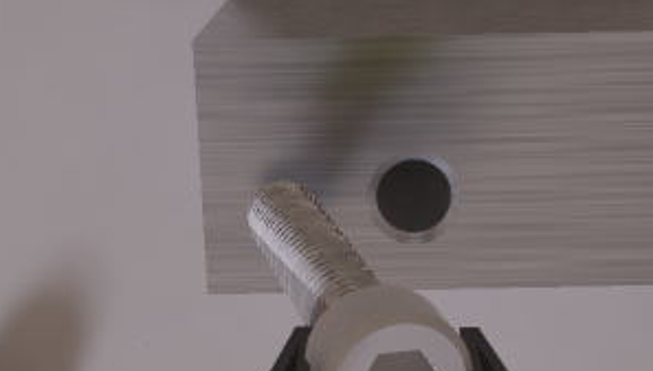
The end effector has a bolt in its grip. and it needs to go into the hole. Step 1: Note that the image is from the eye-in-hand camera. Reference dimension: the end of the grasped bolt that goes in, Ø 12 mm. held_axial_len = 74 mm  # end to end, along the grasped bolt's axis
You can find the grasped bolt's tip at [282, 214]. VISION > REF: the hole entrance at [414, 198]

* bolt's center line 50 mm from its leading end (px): [353, 318]

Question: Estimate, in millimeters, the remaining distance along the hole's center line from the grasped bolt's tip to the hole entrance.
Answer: Can't tell exactly from nearly end-on: about 0 to 15 mm. A look from the side would settle it.
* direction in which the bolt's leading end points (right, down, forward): [-0.25, -0.35, 0.90]

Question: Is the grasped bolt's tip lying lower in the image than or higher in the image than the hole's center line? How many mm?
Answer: lower, 0.9 mm

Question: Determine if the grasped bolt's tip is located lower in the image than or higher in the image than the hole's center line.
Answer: lower

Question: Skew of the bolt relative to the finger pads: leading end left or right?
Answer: left
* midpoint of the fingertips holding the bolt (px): [386, 341]

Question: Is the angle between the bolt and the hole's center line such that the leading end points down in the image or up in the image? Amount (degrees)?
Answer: up, 2°
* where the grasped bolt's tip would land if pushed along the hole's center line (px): [284, 203]
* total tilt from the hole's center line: 14°
